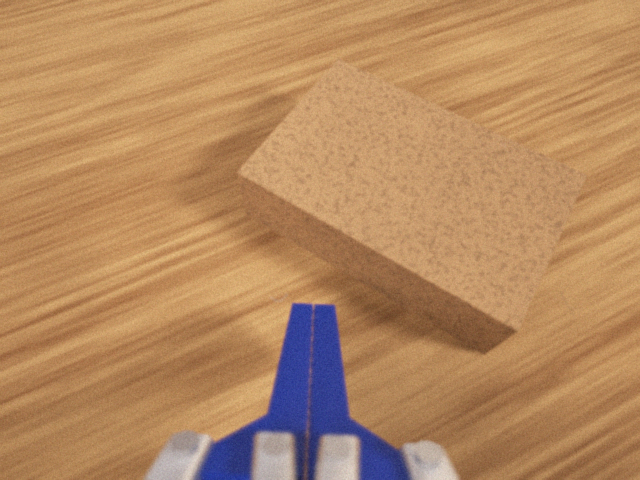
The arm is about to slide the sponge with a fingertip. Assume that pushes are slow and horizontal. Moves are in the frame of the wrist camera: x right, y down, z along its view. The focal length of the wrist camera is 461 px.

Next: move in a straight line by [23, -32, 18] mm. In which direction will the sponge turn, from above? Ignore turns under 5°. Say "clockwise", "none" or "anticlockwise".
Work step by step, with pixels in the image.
The push goes from [312, 331] to [384, 219].
In the image, it goes mostly up.
The center of mass is at [406, 196]. Projected to the push's height, it's at [410, 182].
The push's line passes through the center of mass.
Pushing up, through the center of mass, slides it with almost no turn.
Answer: none
